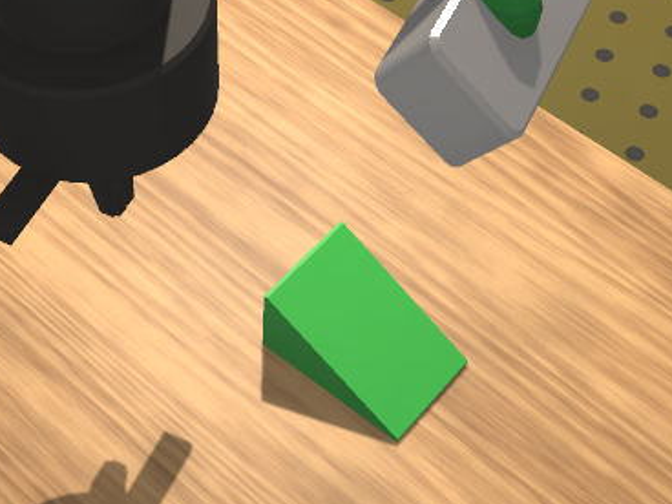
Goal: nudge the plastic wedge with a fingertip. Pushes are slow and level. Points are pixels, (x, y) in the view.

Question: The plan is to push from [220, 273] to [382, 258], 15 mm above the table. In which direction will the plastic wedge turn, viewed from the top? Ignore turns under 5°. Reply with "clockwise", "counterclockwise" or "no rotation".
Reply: clockwise
